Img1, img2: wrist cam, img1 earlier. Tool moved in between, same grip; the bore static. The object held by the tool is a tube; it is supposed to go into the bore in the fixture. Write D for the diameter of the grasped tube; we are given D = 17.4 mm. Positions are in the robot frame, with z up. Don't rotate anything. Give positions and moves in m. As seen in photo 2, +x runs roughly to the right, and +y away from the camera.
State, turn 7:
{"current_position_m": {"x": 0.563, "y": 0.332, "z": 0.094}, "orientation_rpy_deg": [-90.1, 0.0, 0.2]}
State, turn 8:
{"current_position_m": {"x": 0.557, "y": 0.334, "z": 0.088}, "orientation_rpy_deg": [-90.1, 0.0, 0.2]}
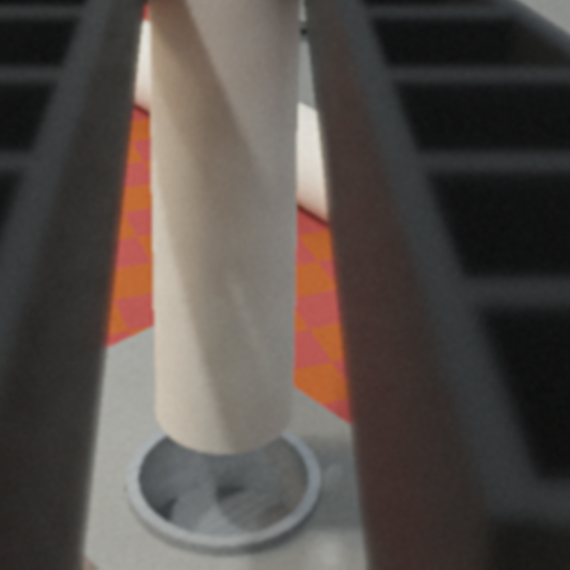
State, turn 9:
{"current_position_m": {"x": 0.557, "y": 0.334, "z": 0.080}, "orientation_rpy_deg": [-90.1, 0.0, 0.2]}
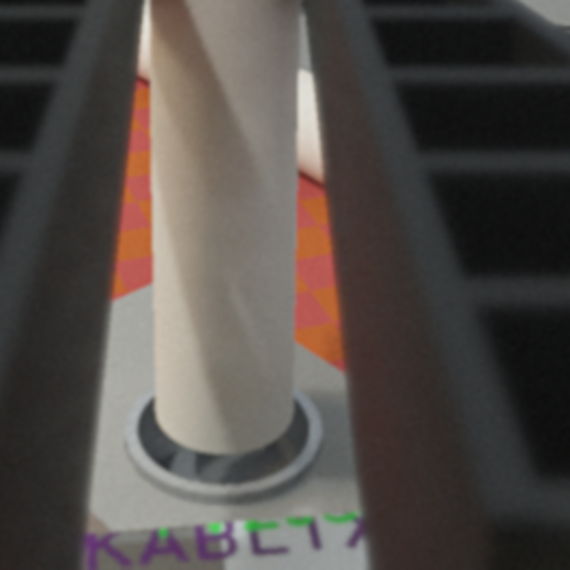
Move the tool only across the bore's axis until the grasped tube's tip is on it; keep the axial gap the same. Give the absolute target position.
{"x": 0.557, "y": 0.333, "z": 0.080}
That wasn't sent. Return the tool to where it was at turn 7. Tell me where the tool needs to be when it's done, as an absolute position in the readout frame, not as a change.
{"x": 0.563, "y": 0.332, "z": 0.094}
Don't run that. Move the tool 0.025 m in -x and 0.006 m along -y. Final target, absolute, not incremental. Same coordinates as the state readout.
{"x": 0.532, "y": 0.328, "z": 0.080}
